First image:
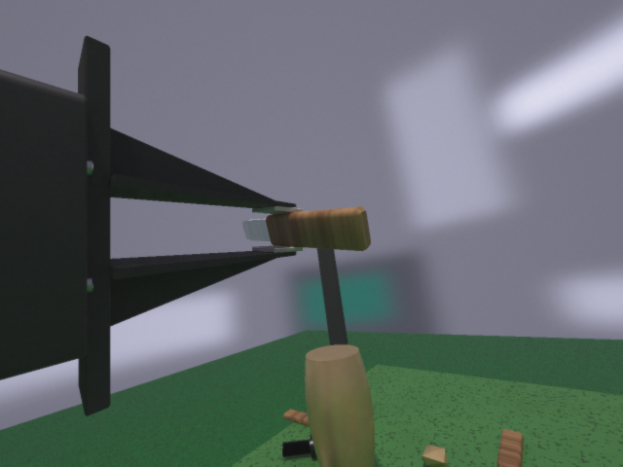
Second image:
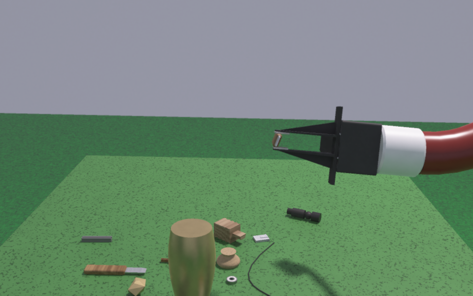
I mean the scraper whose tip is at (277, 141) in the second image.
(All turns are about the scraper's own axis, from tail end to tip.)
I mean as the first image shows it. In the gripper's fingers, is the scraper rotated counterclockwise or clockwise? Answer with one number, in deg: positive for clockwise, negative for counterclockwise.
-16
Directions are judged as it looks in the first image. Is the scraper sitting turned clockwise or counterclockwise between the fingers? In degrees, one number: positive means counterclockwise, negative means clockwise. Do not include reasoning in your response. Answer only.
16
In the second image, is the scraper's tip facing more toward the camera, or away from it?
Toward
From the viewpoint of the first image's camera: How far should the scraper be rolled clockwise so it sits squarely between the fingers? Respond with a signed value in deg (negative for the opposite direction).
16
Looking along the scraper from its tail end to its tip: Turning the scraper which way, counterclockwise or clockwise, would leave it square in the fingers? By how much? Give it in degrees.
16° clockwise
